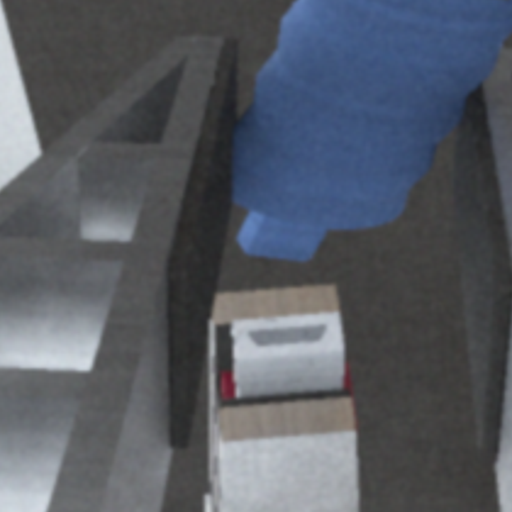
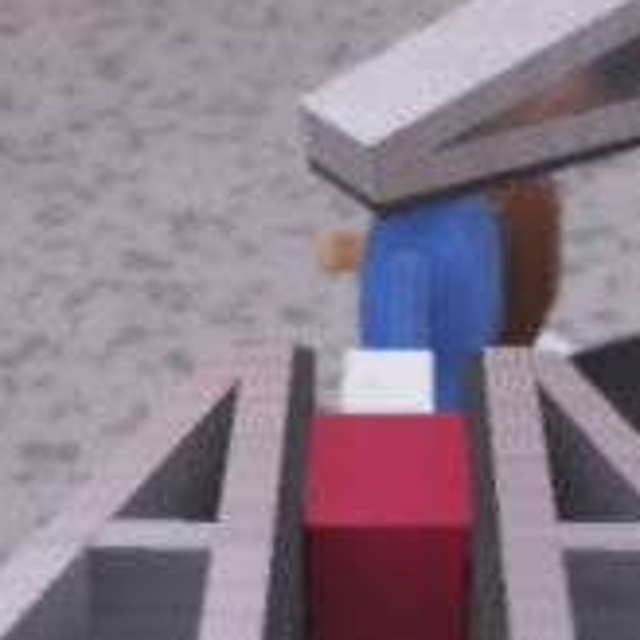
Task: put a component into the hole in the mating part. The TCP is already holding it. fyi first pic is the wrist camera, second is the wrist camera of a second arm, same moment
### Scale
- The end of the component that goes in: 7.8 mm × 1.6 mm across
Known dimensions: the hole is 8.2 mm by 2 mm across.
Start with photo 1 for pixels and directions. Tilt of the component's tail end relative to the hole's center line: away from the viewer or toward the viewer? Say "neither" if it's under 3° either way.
Toward
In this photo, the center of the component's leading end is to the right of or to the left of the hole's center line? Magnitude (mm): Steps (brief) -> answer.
Tip at (276, 250), hole at (288, 335)
Gap along the axis ≈ 15.4 mm
Pushed straight in, it lands at (278, 343)
Its miss has a component of 10.1 px to the left
Scale that way ≈ 9.9 px/mm
Offset = 10.1 / 9.9 = 1.0 mm
Answer: 1.0 mm left
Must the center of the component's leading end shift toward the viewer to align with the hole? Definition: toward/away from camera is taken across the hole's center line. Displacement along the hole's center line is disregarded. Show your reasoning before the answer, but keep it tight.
Photo 1: tip at (276, 250), hole at (288, 335)
Photo 2: tip at (401, 321), hole at (387, 440)
Let g be the gap along the axis, d the offset away from photo 1's camera, and s the offset to the right in photo 1
s ≈ -1.0 mm
In photo 1 it looks 7.8 mm out along the axis: 0.56 g + 0.83 d = 7.8
In photo 2 it looks 0.8 mm across the axis (right is positive): -1.0 d + 0.08 s = 0.8
Solving: g = 15.2 mm, d = -0.9 mm
Answer: No
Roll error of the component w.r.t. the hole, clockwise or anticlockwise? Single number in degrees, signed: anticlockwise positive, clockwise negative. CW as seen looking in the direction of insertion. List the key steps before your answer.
Across its tip, its midline runs from (237, 245) to (315, 255)
Matched to the hole, that would run from (237, 247) to (315, 254)
So it's rolled about 2° clockwise
Answer: -2
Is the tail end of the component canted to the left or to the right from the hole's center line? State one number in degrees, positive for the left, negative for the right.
-17
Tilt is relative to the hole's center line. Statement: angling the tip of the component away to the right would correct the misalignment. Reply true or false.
true
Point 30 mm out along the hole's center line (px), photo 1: (287, 139)
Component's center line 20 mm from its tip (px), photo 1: (345, 126)
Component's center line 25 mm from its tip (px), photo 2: (435, 291)
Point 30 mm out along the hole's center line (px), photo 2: (388, 256)
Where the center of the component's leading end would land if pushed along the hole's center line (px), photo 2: (402, 423)
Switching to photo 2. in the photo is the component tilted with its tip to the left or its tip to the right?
left
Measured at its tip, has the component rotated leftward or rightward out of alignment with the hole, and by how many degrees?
Leftward, 6°
